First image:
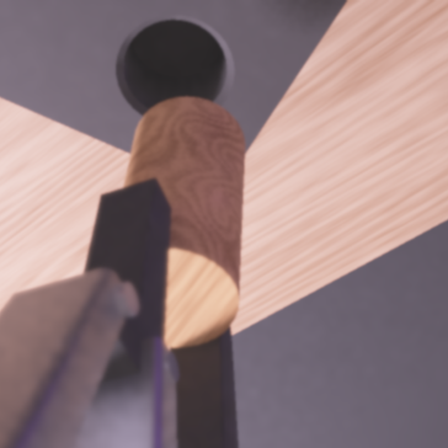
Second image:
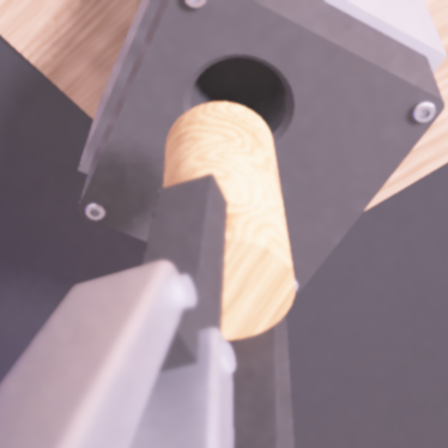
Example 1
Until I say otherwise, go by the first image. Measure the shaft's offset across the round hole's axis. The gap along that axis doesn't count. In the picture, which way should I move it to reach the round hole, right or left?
left
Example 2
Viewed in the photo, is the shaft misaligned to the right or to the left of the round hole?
Right
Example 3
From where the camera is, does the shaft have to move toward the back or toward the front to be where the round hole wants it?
front
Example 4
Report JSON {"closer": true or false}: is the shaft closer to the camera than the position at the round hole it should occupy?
{"closer": false}
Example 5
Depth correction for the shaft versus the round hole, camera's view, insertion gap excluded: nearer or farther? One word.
nearer
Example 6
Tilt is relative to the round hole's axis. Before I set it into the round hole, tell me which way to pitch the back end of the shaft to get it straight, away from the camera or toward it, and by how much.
Toward the camera by 2°
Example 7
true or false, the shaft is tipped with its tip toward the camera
true
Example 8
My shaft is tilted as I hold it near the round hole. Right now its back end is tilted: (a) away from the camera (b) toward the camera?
a
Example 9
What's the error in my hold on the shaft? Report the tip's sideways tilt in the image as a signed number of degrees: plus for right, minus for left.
4°
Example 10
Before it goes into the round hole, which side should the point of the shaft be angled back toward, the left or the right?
It should be angled back toward the left.
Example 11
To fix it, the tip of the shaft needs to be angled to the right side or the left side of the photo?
It needs to be angled to the left side.
